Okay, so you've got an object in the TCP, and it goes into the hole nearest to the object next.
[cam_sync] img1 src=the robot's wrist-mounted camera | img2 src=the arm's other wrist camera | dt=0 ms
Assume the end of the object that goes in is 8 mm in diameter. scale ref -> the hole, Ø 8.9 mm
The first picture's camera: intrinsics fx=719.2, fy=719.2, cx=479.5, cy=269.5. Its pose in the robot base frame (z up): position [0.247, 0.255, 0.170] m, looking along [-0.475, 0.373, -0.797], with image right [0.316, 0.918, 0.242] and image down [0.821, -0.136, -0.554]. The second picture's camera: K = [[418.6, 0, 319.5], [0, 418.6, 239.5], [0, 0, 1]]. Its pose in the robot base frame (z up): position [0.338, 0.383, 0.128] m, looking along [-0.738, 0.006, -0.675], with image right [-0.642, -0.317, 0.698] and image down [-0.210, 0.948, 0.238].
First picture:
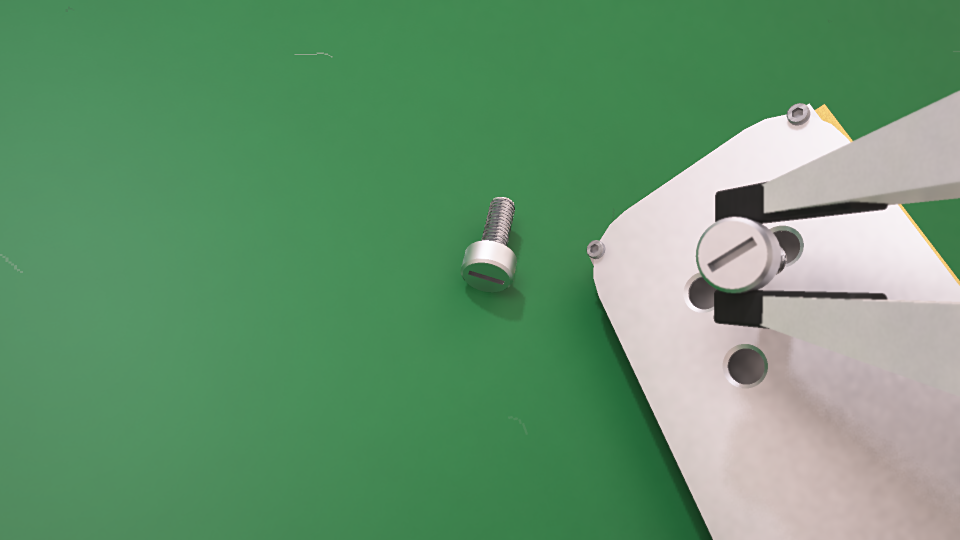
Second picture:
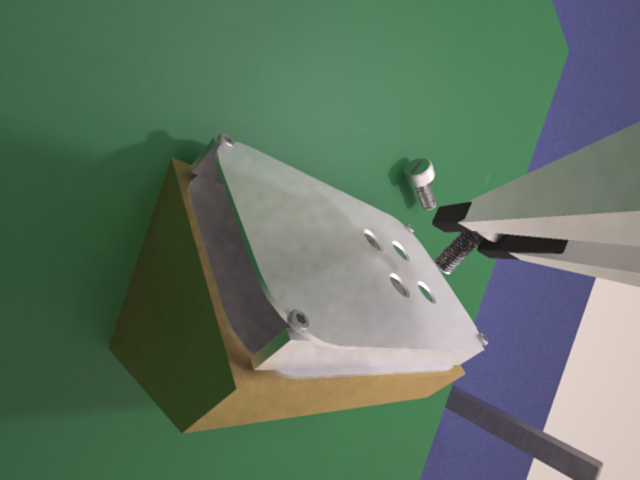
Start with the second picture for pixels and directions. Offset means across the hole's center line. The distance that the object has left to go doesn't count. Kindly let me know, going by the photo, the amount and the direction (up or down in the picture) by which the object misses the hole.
Up, 4.4 mm
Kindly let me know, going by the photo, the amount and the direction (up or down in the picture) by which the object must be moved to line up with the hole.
Down, 4.4 mm
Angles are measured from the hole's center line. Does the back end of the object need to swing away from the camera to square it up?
Yes
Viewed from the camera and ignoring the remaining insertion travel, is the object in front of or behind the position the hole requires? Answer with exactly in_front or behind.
in_front
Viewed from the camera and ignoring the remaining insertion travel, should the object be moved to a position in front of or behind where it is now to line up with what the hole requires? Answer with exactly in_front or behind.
behind
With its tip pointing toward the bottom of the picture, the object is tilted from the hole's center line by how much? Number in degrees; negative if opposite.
8
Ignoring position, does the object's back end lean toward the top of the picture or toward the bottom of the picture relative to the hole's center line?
Up
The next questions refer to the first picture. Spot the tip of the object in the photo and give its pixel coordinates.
(769, 259)
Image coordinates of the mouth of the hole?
(780, 246)
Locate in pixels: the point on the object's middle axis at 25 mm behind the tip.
(736, 255)
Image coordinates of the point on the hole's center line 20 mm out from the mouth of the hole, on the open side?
(756, 225)
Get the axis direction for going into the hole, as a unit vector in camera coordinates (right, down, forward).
[0.59, 0.22, 0.77]
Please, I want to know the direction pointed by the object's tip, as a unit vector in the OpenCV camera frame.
[0.59, 0.02, 0.81]
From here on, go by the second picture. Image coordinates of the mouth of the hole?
(426, 292)
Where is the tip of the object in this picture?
(442, 266)
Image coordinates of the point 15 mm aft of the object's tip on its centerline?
(468, 238)
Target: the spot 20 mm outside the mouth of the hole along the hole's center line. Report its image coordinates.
(467, 262)
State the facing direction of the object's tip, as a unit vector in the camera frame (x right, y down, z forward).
[-0.51, 0.71, 0.48]
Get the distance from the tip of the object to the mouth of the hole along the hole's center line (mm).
12.6 mm
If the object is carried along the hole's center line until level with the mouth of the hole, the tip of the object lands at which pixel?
(416, 285)
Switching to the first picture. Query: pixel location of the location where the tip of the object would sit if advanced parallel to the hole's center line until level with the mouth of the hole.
(784, 271)
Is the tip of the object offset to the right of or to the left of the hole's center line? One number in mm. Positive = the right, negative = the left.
0.2
